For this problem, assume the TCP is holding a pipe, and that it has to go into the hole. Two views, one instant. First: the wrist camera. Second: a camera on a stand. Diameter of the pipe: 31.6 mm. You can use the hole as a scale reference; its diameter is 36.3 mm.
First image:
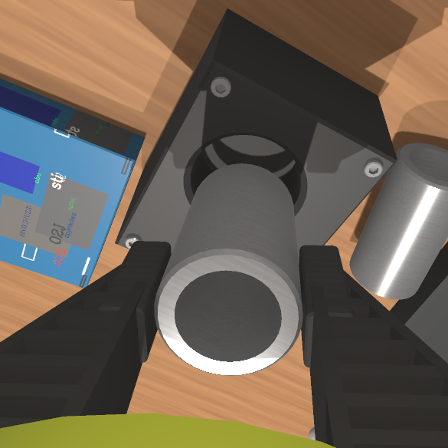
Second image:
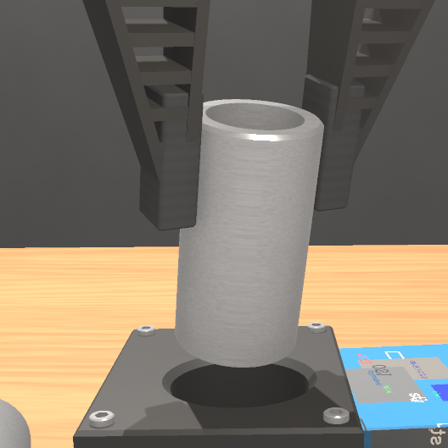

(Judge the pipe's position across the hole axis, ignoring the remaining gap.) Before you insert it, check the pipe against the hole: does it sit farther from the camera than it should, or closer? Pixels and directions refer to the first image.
Farther
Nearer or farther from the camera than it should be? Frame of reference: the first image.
farther
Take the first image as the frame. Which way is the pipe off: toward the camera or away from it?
Away from the camera, 1 mm.
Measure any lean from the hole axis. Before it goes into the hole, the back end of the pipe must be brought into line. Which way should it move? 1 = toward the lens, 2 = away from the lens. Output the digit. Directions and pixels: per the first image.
2
